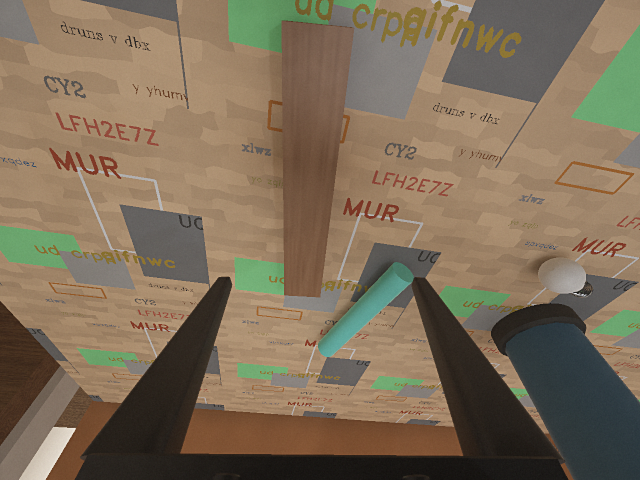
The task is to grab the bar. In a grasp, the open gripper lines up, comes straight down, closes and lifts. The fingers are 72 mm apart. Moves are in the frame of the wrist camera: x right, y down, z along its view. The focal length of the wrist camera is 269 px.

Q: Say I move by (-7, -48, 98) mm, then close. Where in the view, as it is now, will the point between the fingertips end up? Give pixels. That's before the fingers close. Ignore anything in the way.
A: (311, 198)

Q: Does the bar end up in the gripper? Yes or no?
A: Yes

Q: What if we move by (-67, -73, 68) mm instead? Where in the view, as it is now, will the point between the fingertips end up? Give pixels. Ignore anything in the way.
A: (218, 153)

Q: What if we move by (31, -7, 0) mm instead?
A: (400, 263)
